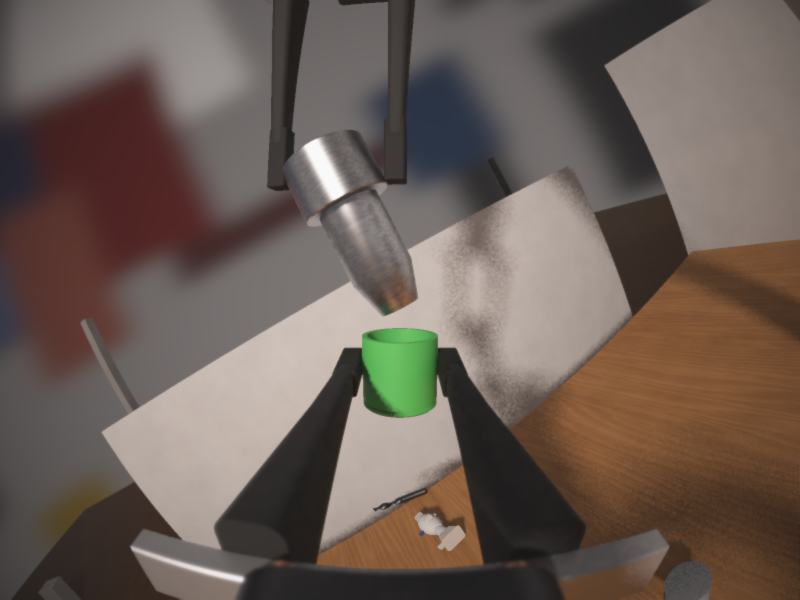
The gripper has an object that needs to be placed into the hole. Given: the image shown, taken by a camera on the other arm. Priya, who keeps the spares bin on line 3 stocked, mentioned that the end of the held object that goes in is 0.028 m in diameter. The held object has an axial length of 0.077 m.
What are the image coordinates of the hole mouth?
(400, 335)
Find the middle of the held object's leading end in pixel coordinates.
(400, 307)
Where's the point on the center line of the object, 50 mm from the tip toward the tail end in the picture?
(348, 205)
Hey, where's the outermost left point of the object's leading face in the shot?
(382, 316)
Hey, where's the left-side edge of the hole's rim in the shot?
(367, 335)
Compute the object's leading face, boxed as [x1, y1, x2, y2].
[382, 297, 418, 316]
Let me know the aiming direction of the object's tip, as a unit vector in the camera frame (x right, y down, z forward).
[0.46, 0.89, 0.08]
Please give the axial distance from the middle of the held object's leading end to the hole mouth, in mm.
11.4 mm
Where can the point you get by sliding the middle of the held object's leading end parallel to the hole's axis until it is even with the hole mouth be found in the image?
(400, 332)
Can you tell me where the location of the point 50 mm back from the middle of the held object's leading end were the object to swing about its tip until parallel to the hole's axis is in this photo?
(400, 192)
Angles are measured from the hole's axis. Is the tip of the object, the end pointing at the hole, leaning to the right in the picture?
Yes
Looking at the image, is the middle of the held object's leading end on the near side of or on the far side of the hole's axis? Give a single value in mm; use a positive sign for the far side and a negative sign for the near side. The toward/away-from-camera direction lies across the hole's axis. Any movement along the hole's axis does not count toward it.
5.2
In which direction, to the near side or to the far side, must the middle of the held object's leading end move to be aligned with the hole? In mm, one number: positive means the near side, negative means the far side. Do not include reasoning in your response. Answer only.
5.2
